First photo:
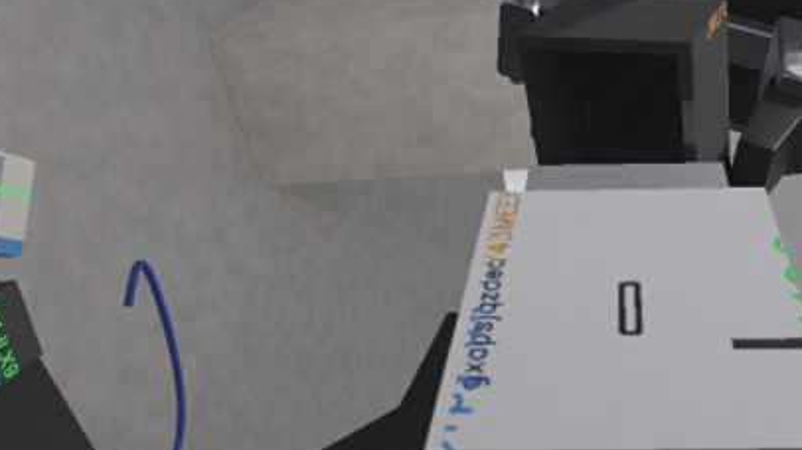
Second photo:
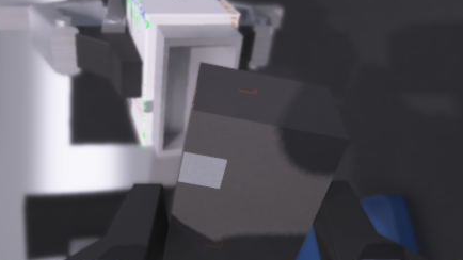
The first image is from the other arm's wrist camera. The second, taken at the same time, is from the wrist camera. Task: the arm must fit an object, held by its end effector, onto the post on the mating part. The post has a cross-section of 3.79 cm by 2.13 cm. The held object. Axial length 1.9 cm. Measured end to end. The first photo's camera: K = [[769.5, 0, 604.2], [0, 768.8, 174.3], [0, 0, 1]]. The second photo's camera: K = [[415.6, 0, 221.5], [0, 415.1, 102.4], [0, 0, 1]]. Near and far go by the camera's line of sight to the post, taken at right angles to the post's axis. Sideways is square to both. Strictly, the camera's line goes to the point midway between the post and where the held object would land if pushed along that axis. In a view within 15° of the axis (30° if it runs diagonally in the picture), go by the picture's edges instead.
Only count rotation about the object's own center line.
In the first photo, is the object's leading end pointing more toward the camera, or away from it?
Toward
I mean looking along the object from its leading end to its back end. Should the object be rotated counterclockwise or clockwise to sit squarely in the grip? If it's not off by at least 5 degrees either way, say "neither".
Clockwise
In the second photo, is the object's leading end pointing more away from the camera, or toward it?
Away
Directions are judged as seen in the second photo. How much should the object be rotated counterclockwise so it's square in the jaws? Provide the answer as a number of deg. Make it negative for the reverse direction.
14
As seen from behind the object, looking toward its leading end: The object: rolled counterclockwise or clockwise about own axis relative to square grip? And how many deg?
14 degrees clockwise
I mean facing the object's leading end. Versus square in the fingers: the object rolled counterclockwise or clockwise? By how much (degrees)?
14 degrees counterclockwise
